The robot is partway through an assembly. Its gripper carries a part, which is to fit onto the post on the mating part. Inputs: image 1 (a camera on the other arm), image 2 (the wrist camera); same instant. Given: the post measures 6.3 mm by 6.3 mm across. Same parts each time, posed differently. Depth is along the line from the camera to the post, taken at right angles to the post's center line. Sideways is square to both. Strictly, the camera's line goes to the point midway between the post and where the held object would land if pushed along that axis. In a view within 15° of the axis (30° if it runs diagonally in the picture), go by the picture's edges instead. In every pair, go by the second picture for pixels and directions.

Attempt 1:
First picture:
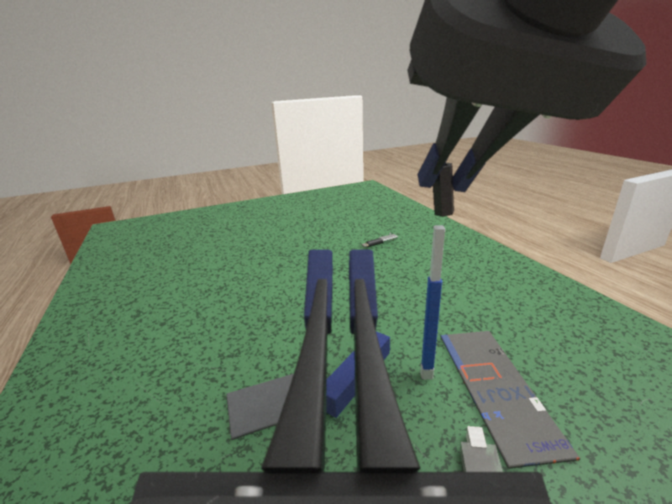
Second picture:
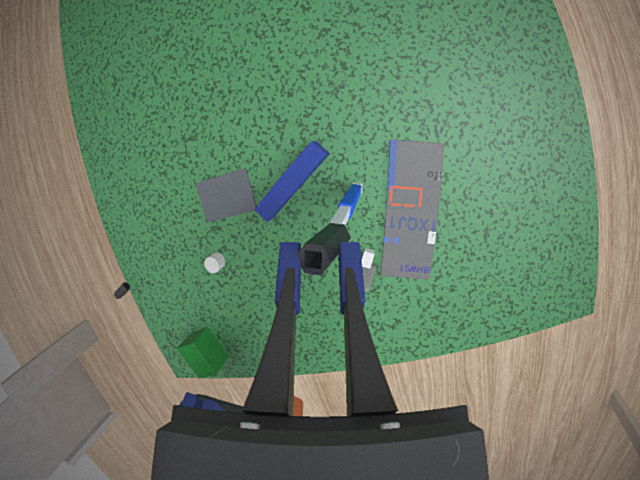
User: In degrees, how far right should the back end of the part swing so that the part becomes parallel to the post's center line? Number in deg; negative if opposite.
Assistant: 7
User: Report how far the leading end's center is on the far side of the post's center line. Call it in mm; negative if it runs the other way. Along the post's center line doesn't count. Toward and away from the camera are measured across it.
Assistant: -1
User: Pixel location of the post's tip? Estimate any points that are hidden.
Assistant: (334, 229)
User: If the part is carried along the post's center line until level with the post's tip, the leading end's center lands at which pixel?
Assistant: (340, 229)

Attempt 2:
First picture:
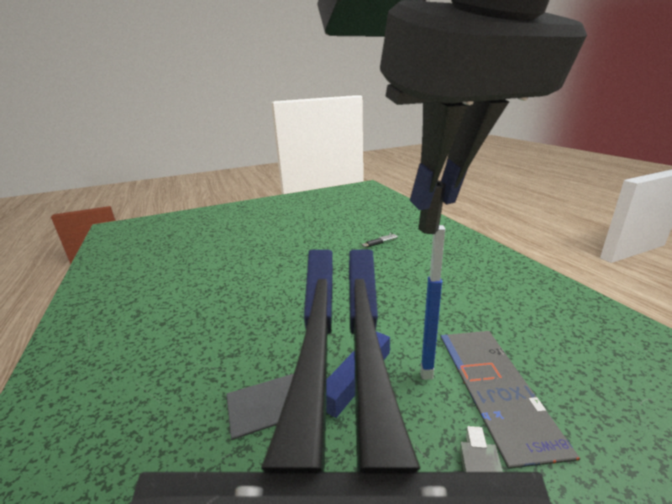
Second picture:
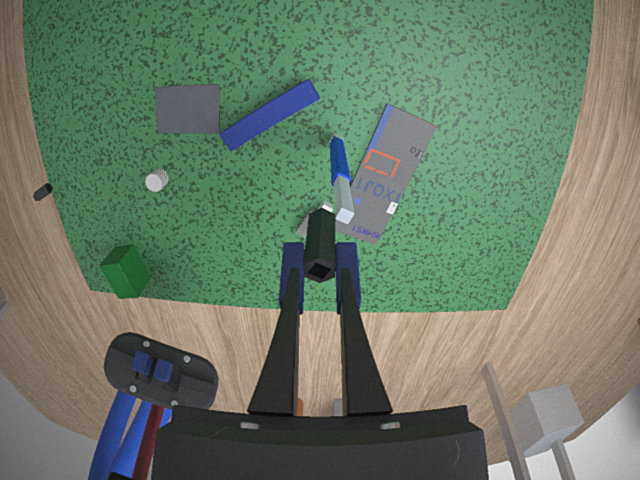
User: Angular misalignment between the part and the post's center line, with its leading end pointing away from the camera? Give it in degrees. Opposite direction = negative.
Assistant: -7
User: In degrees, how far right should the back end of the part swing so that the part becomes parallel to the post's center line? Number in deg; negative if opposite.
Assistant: 2
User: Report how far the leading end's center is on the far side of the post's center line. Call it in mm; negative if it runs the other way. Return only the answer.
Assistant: 1
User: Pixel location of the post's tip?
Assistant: (344, 216)
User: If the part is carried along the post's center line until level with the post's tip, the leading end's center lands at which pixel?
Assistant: (322, 218)

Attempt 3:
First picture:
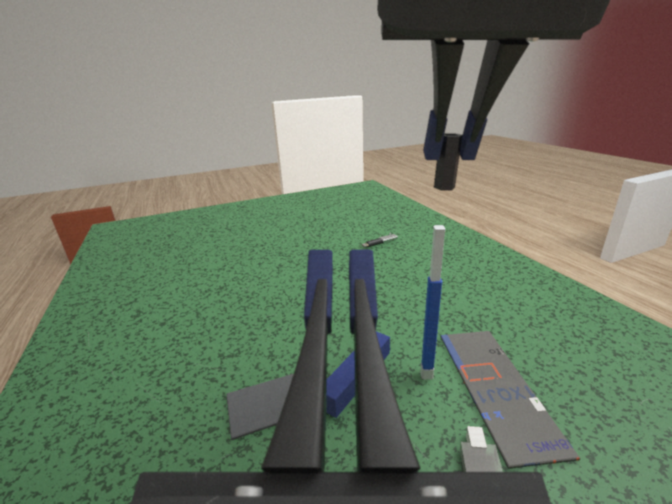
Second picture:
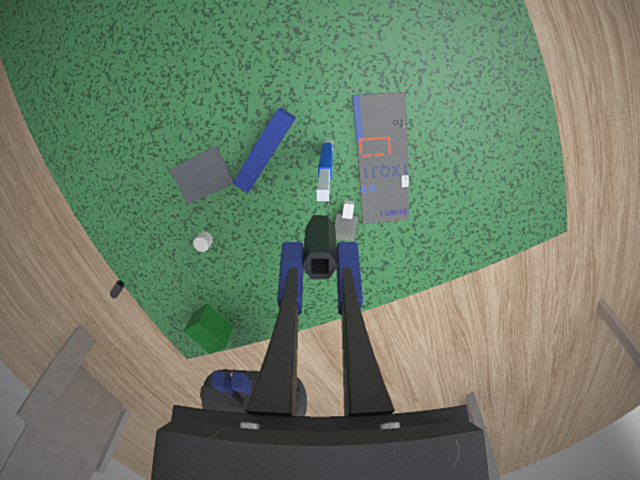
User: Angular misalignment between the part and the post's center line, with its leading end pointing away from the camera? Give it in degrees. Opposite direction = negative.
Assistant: 0
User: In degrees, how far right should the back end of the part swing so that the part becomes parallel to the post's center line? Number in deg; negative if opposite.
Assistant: -2
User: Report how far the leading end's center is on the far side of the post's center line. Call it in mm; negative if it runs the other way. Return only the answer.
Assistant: 4
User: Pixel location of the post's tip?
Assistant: (322, 195)
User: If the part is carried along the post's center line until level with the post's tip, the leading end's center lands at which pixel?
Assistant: (322, 203)
